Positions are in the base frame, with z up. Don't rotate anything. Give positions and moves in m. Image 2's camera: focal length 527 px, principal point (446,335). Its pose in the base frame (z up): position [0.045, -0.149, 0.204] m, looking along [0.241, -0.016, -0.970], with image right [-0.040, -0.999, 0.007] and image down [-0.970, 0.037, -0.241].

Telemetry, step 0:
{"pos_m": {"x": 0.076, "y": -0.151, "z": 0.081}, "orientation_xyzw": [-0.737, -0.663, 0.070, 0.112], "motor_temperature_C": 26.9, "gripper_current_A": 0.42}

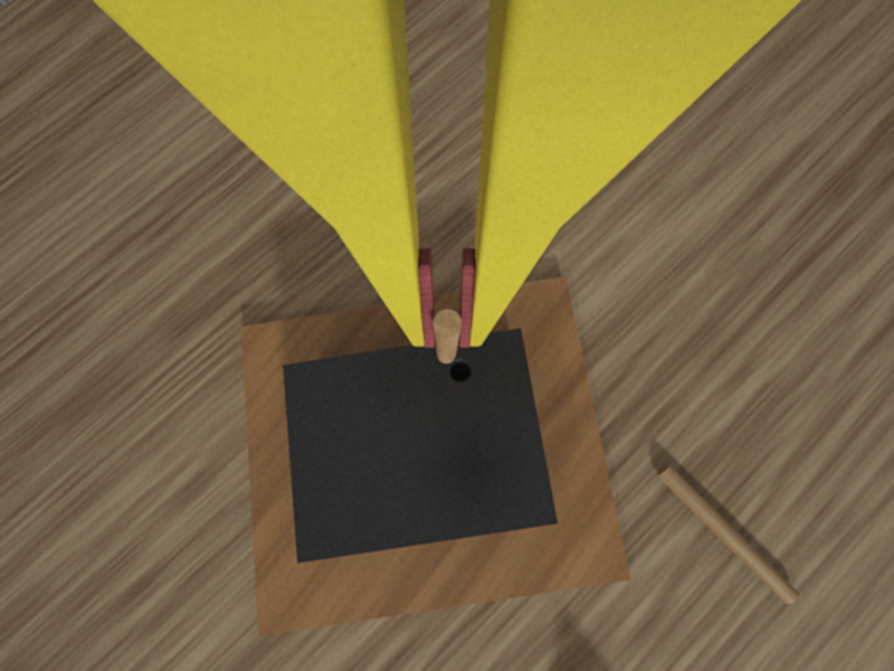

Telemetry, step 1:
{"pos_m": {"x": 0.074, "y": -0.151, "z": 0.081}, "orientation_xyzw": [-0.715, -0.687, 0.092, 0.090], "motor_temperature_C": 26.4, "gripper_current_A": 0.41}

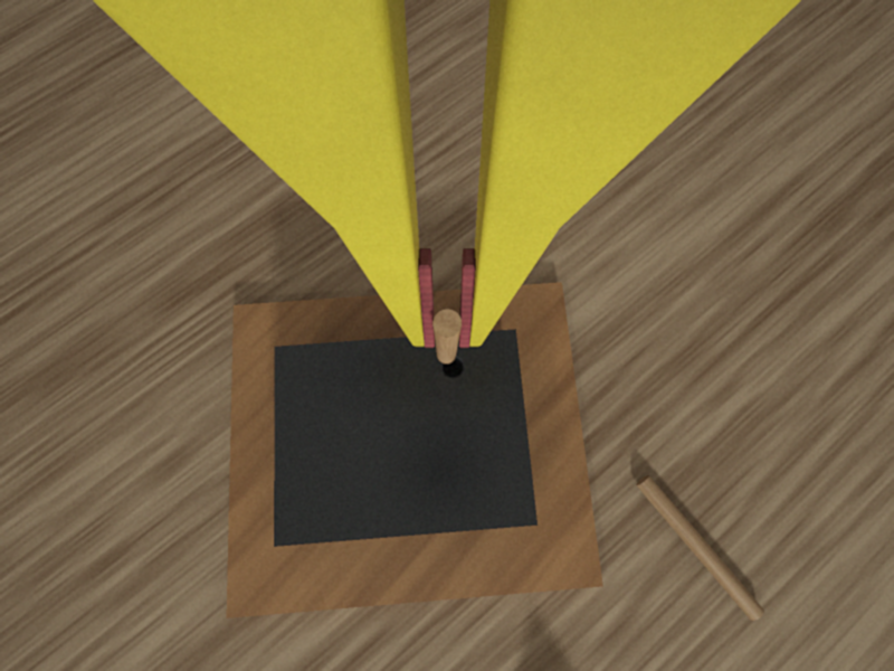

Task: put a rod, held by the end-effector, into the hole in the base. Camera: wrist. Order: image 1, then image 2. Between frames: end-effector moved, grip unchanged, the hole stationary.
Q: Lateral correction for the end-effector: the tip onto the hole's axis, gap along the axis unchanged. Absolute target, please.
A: {"x": 0.071, "y": -0.153, "z": 0.081}
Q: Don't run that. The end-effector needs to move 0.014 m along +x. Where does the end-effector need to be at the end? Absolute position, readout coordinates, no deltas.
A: {"x": 0.088, "y": -0.151, "z": 0.081}
